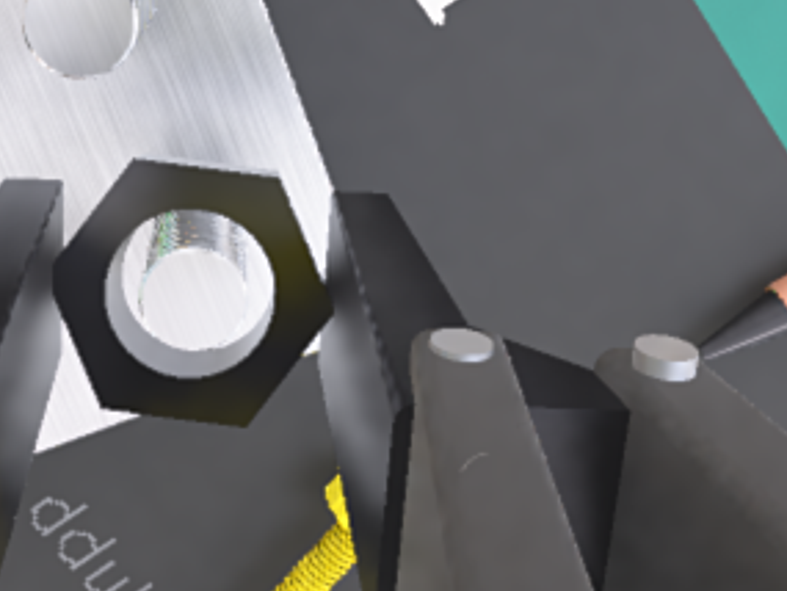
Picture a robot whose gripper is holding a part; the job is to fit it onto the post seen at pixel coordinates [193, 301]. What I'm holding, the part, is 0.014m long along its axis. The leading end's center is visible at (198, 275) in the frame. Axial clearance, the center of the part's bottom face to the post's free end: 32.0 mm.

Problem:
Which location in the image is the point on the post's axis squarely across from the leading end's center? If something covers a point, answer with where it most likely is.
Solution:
(185, 395)

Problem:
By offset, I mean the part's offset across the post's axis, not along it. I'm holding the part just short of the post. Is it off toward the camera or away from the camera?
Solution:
It's off toward the camera.

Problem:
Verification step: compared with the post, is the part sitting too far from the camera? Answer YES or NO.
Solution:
NO

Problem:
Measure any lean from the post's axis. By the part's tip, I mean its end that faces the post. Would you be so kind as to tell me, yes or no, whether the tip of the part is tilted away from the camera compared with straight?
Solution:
Yes

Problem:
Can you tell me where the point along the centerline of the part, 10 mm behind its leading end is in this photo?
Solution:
(192, 288)

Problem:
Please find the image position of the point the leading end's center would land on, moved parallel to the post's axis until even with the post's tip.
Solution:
(204, 202)

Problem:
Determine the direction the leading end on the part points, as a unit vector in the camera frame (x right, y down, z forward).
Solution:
[-0.02, -0.04, 1.00]

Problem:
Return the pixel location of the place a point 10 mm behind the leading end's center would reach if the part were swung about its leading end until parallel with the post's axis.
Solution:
(195, 305)

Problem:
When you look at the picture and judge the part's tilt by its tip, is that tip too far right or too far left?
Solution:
The tip is too far right.

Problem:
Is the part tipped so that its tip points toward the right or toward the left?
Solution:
Its tip points toward the right.

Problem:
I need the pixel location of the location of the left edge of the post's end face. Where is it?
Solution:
(141, 297)
